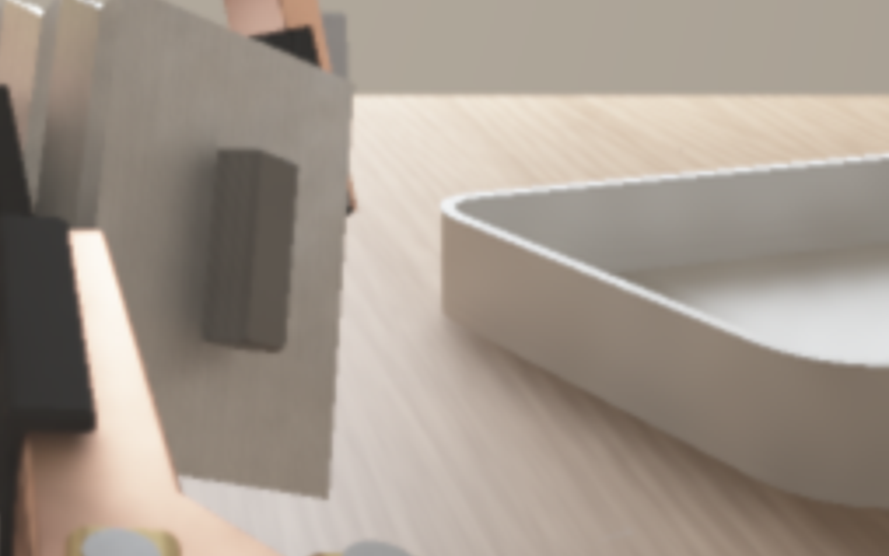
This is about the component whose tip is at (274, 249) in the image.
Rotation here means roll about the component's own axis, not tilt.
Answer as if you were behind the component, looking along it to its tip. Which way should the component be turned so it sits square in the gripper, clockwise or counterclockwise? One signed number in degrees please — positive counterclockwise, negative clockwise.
-22

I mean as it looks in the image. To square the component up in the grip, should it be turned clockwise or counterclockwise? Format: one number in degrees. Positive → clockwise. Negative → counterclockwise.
-22

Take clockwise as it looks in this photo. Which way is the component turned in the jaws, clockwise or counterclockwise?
Clockwise

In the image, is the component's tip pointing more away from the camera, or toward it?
Toward

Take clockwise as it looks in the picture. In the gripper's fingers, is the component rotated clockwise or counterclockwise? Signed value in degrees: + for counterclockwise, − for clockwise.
-22
